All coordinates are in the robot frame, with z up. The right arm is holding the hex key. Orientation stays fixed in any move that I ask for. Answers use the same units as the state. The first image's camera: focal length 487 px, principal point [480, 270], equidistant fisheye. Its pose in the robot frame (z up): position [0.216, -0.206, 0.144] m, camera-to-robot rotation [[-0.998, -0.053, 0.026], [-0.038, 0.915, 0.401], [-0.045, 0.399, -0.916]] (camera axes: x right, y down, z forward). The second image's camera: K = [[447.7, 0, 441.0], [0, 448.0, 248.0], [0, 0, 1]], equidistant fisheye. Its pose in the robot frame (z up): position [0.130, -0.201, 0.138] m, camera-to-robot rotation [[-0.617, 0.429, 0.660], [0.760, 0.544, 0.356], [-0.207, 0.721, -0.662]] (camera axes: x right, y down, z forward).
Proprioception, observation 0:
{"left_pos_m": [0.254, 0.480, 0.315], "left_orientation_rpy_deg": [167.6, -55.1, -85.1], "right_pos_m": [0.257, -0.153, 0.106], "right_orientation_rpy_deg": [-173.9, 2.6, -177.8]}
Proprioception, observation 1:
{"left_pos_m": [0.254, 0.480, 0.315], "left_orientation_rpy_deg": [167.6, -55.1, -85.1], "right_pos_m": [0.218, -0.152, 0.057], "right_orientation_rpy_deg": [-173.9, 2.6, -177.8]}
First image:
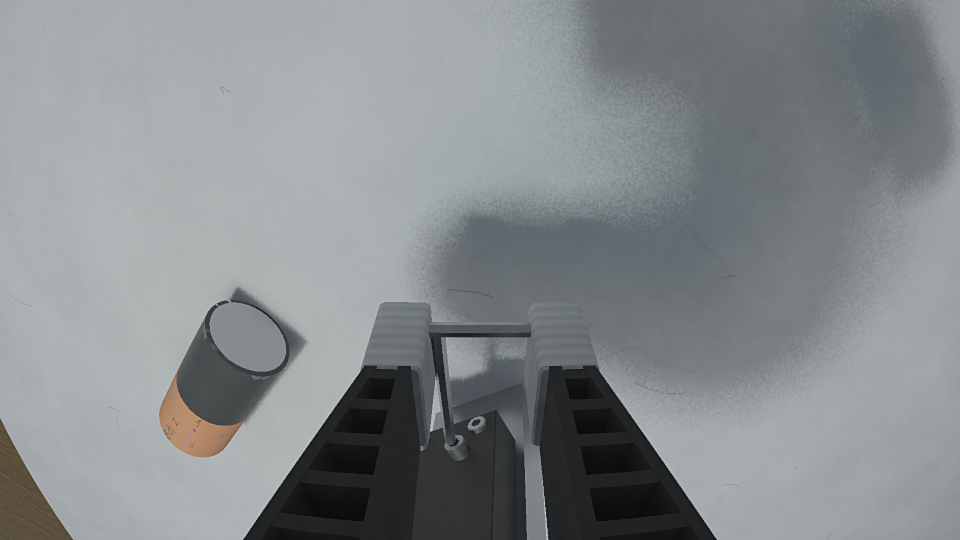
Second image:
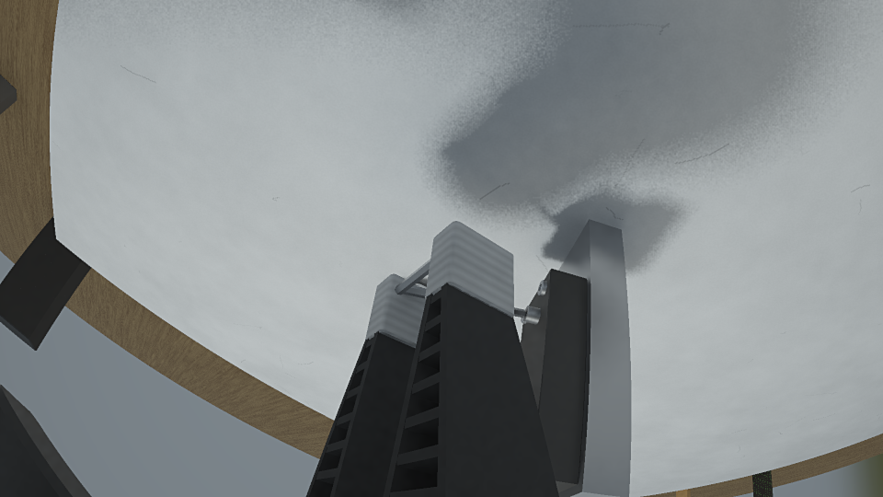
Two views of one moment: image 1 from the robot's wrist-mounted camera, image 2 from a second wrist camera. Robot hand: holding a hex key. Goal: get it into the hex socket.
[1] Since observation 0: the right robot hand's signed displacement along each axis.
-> [-0.039, 0.001, -0.049]
